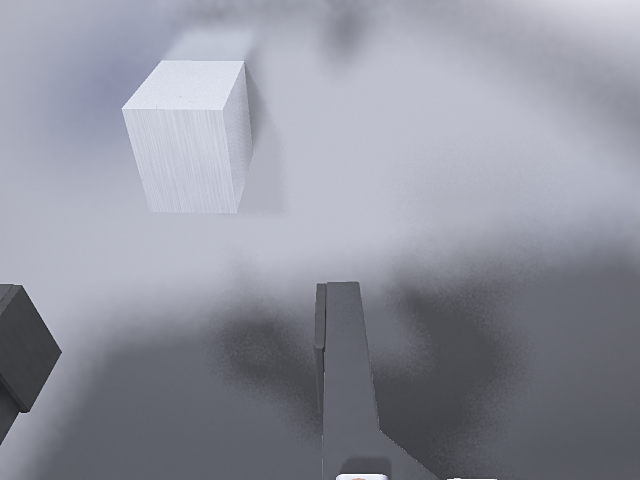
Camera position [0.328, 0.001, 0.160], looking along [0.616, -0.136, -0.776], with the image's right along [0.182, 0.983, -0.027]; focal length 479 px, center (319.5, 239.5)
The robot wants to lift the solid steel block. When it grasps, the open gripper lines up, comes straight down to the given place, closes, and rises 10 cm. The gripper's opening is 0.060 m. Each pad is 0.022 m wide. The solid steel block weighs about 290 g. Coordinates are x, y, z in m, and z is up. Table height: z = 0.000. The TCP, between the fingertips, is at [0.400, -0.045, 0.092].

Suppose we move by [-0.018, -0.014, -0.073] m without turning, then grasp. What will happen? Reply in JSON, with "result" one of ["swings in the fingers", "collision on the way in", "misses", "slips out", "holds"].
{"result": "holds"}

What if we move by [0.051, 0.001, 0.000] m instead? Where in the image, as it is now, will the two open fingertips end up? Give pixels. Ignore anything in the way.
[143, 438] and [354, 440]

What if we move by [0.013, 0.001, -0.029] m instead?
[118, 272] and [332, 270]

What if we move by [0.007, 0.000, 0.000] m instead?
[61, 341] and [324, 341]
